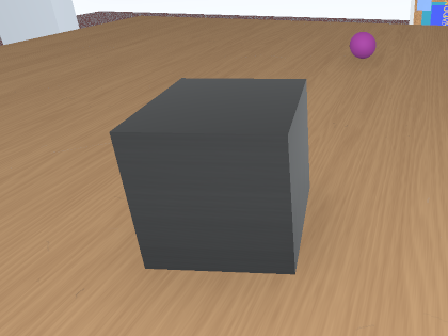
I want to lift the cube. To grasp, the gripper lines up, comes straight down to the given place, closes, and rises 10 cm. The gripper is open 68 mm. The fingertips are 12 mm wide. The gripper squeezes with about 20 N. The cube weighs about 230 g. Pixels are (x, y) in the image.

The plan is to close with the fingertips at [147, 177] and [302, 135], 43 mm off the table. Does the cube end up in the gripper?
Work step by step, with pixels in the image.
Way in: a finger hits the cube at [303, 87].
Answer: No
